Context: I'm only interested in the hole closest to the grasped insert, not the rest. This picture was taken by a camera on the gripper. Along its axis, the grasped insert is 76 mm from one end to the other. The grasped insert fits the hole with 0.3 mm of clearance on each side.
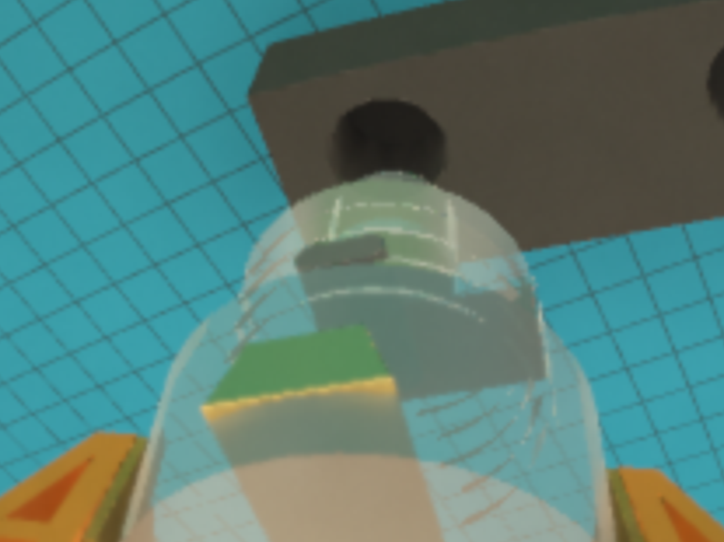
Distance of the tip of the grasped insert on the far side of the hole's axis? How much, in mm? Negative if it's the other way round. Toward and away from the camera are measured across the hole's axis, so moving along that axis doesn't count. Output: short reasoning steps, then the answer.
Tip at (393, 222), hole at (388, 152)
Gap along the axis ≈ 19.7 mm
Pushed straight in, it lands at (400, 160)
Its miss has a component of 6.7 px farther from the camera
Scale that way ≈ 4.97 px/mm
Offset = 6.7 / 4.97 = 1.3 mm
=> 1.3

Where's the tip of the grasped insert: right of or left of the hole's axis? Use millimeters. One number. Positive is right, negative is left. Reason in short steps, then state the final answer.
Tip at (393, 222), hole at (388, 152)
Gap along the axis ≈ 19.7 mm
Pushed straight in, it lands at (400, 160)
Its miss has a component of 13.1 px right
Scale that way ≈ 5.76 px/mm
Offset = 13.1 / 5.76 = 2.3 mm
=> 2.3

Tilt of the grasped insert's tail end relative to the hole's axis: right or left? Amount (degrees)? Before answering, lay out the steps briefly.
Tip at (393, 222)
50 mm back along its center line: (377, 451)
If it were straight, that would be at (368, 452)
The difference has a component of 8.2 px right
At about 8.36 px/mm, that's 8.2 / 8.36 = 1.0 mm
Its tail end leans asin(1.0 / 50) = 1° that way, so its tip points left
=> right, 1°
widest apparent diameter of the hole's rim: 116 px
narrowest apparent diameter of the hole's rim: 100 px
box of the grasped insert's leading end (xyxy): [335, 171, 452, 269]
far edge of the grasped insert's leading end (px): (387, 269)
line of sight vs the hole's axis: 29°
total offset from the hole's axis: 2.7 mm
